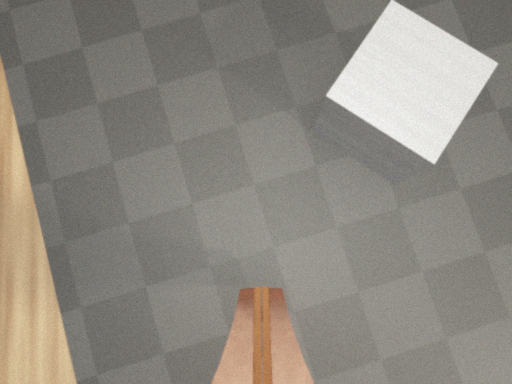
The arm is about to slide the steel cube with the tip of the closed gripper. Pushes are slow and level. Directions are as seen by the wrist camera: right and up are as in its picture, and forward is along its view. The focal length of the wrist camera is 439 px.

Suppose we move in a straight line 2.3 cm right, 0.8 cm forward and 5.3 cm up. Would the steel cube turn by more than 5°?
Yes.
